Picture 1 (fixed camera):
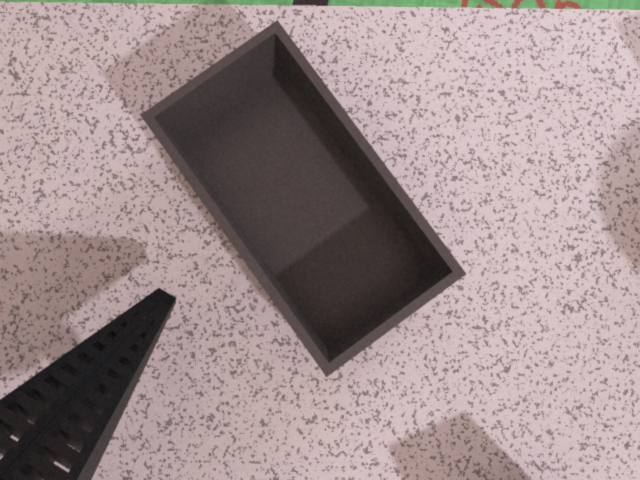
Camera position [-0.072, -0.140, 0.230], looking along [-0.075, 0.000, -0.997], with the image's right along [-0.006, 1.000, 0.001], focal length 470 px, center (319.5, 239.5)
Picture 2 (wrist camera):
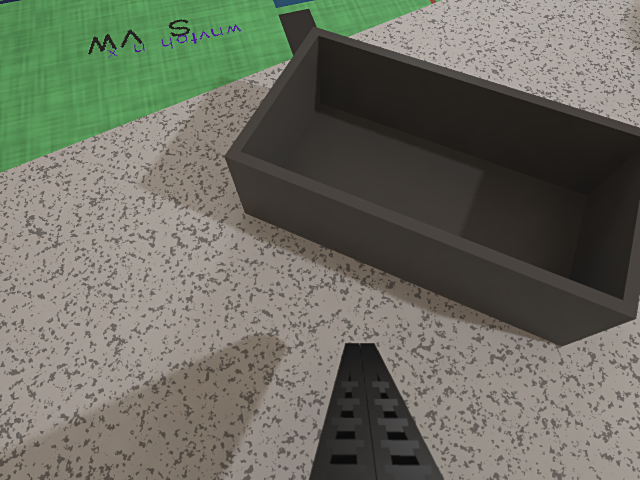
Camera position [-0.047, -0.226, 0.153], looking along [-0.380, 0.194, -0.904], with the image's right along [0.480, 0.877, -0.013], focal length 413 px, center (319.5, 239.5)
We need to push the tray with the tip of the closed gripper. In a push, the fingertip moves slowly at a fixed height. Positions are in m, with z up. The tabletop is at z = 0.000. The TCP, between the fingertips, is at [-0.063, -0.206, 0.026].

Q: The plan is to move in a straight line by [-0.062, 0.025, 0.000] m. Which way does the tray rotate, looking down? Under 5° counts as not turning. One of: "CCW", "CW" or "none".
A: CW

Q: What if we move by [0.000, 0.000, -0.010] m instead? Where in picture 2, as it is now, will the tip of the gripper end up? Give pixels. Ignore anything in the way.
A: [357, 355]

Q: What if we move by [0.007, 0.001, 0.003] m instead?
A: [375, 368]
